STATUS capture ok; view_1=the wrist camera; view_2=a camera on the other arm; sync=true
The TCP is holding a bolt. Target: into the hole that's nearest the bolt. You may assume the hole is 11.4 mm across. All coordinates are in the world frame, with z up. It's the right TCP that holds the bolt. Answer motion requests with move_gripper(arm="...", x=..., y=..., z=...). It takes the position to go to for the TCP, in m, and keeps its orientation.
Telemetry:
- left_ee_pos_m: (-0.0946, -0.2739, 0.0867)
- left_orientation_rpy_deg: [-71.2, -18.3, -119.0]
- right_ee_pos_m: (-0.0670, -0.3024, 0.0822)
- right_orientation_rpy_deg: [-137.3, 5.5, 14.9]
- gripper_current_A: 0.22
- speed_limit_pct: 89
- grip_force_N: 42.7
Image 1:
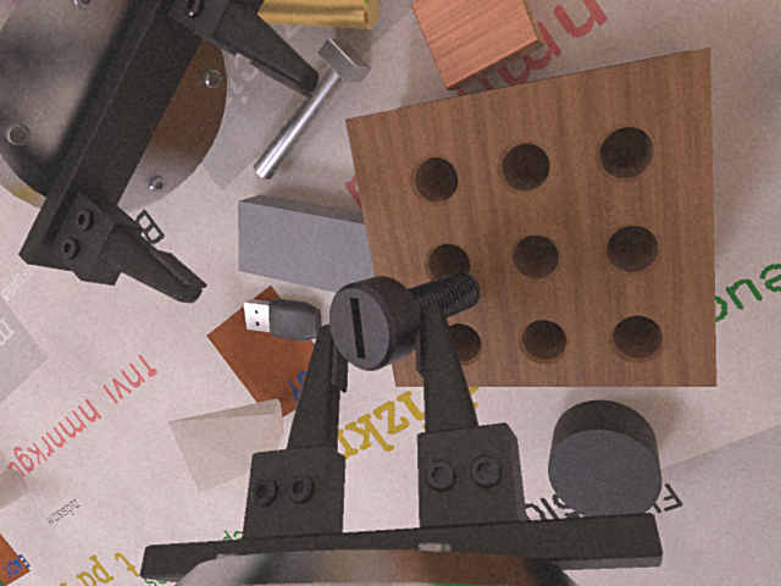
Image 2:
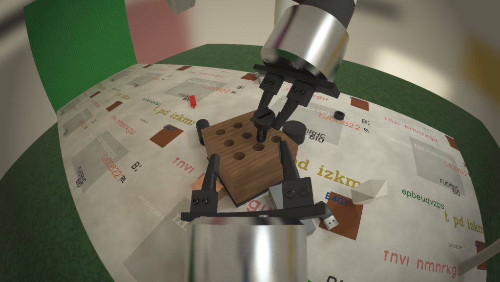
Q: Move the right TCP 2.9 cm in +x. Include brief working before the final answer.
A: Now at (-0.0670, -0.3024, 0.0822)
Move by (0.0290, 0.0000, 0.0000)
x: -0.0670 + 0.0290 = -0.0380
y: -0.3024 + 0.0000 = -0.3024
z: 0.0822 + 0.0000 = 0.0822
Final answer: move_gripper(arm="right", x=-0.0380, y=-0.3024, z=0.0822)
